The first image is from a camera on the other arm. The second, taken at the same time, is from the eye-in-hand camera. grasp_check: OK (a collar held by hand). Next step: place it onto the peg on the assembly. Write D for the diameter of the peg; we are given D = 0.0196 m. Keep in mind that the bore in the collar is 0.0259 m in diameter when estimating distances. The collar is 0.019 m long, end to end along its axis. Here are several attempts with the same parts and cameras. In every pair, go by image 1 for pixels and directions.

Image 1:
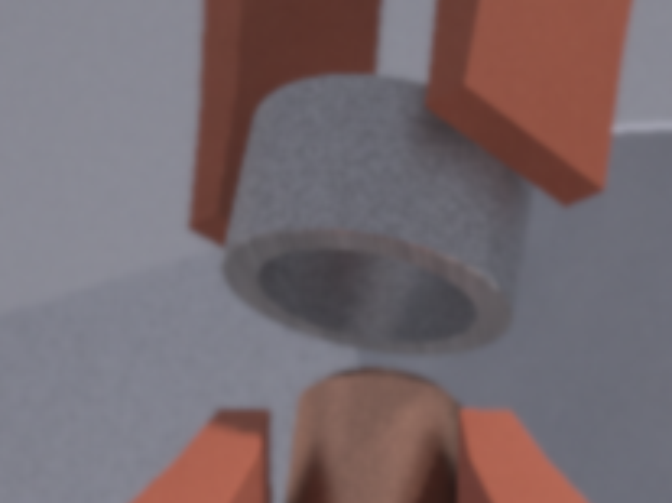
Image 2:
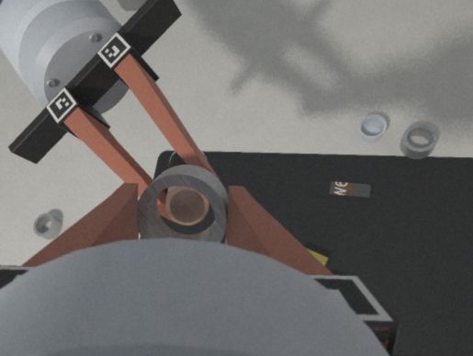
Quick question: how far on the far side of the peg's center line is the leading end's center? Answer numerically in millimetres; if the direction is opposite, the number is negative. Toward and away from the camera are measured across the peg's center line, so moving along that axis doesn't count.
-3

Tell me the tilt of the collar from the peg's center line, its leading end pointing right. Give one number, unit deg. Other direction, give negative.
-4.4

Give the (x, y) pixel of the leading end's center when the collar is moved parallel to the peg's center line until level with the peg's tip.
(357, 385)

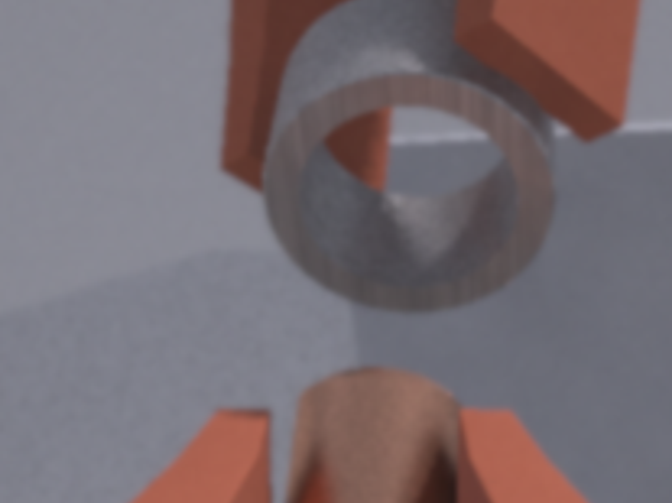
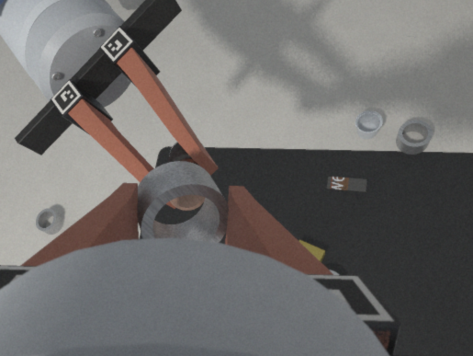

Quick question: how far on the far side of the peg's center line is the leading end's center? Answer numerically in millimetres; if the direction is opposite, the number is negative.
-6

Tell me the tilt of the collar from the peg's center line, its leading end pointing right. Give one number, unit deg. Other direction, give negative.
0.3

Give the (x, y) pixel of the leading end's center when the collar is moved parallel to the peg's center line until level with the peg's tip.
(391, 376)

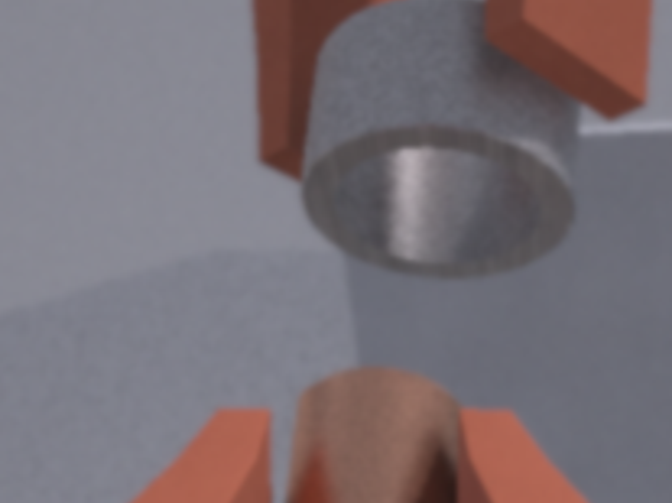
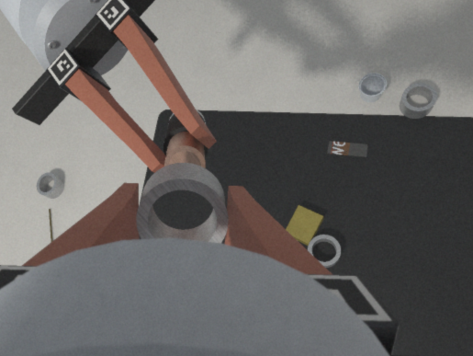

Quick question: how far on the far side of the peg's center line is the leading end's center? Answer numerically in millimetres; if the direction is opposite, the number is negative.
4

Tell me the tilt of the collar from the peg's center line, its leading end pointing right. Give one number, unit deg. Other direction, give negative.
0.0

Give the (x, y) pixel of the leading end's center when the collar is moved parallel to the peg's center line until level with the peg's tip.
(418, 415)

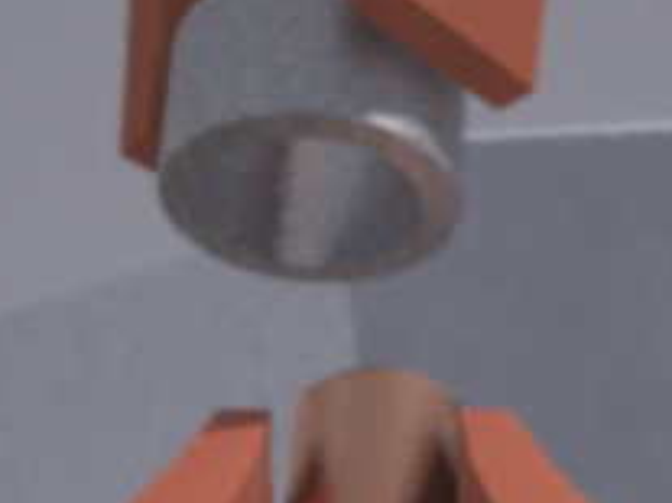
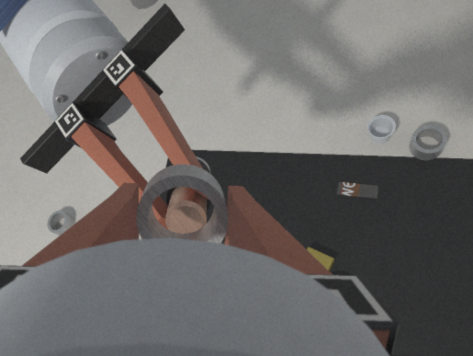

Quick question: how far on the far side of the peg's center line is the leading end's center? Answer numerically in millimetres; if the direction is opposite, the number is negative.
-10

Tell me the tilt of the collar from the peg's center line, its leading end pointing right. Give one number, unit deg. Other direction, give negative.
2.4

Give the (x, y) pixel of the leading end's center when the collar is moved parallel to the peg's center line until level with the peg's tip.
(291, 347)
